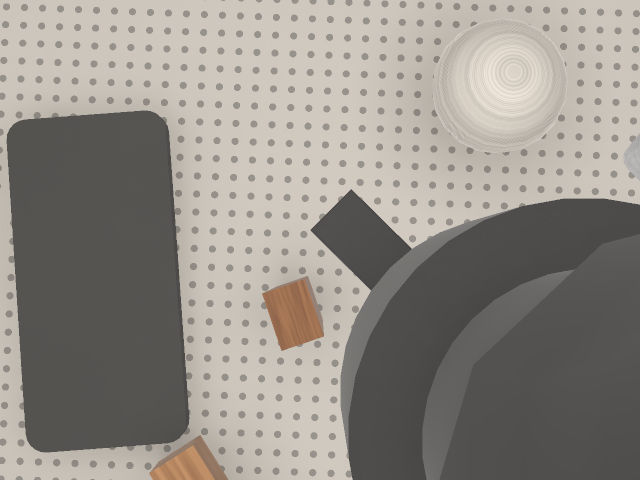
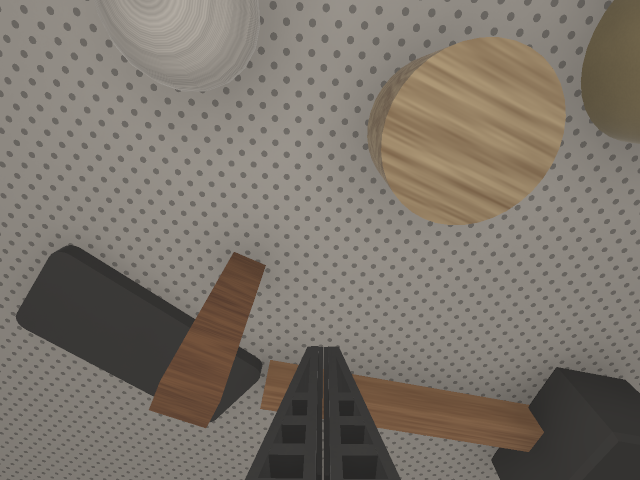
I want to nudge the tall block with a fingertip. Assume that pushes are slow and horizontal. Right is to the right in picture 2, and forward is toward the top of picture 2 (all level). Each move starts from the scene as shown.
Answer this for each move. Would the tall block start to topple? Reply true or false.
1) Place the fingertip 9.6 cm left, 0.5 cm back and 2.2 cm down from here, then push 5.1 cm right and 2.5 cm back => true
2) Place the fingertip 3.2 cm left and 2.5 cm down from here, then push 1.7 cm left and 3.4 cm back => true
